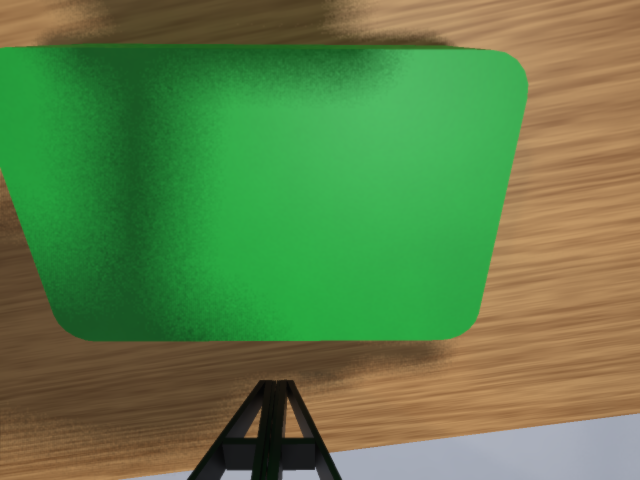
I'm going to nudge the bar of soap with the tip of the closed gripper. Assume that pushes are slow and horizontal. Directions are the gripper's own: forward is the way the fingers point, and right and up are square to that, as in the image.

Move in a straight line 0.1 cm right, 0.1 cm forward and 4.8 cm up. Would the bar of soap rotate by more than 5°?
No
